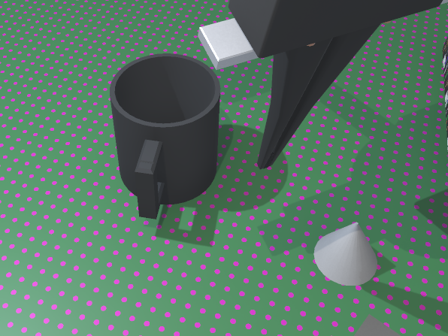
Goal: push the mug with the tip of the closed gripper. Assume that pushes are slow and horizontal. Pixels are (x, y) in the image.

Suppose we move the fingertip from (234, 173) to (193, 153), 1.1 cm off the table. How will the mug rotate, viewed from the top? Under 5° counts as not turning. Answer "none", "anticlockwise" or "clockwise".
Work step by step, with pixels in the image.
In the image, it goes mostly left.
The center of mass is at (165, 140). Projected to the push's height, it's at (166, 161).
The push's line passes above the center of mass.
Pushing left, above the center of mass, turns it counterclockwise.
Answer: anticlockwise
